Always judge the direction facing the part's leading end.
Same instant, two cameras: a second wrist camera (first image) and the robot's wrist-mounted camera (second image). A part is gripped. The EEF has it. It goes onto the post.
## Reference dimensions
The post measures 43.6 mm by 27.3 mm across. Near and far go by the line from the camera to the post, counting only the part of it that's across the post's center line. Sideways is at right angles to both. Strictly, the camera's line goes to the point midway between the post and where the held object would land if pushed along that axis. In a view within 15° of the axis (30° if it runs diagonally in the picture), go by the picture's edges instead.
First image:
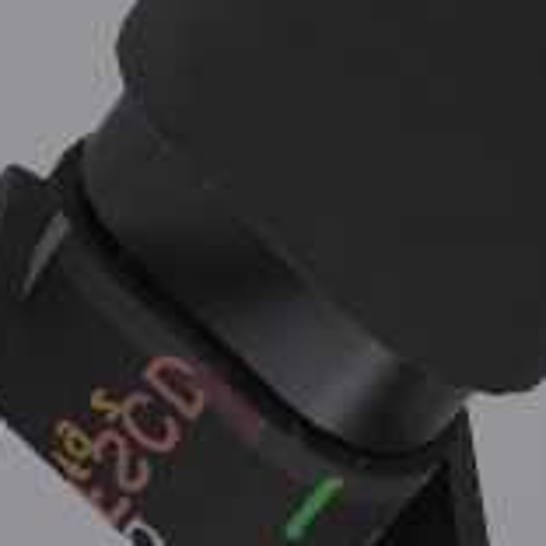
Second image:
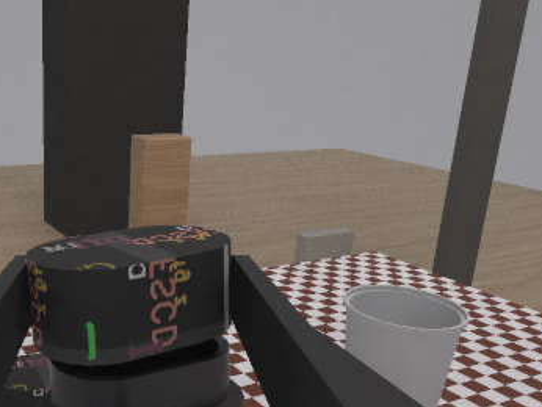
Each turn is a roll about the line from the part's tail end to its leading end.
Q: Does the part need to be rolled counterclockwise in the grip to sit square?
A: Yes
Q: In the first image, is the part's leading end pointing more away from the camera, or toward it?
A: Toward
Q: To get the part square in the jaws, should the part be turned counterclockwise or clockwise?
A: Counterclockwise
